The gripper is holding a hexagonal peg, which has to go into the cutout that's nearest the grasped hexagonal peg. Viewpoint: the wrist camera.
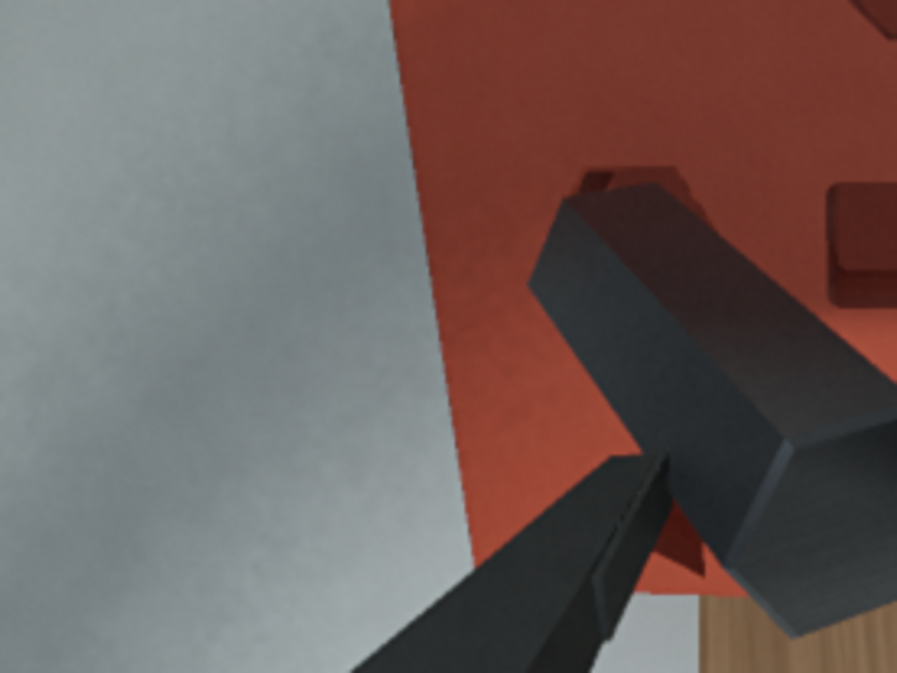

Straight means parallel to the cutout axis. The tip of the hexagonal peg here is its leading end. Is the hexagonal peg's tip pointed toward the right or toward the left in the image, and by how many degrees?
Toward the left, 32°
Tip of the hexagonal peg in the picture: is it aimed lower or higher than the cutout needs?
higher
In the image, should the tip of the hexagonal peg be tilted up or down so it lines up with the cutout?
down
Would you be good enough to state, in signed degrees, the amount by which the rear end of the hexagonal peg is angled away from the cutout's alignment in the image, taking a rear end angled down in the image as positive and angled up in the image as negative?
+8°
